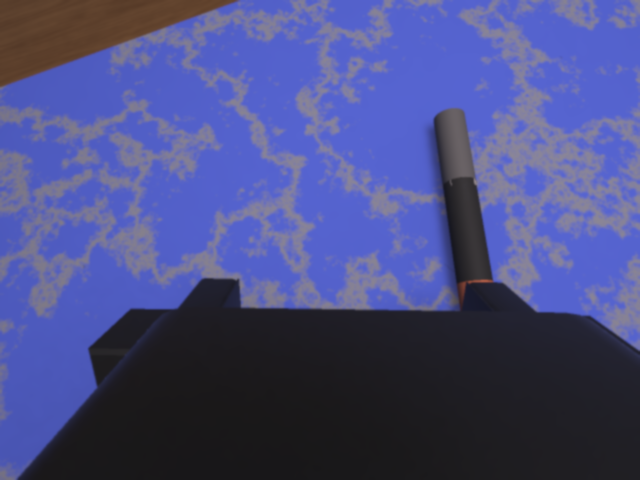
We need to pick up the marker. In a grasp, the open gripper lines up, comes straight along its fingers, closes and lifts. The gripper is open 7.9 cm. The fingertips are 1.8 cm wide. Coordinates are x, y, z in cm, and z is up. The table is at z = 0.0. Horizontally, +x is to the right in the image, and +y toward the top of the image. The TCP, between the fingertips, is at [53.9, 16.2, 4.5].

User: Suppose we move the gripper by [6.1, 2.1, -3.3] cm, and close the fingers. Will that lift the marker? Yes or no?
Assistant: Yes

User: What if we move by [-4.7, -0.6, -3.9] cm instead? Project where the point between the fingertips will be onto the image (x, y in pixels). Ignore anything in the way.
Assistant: [243, 325]

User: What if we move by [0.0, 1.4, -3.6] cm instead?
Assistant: [344, 282]

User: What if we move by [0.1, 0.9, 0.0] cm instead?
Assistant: [352, 276]
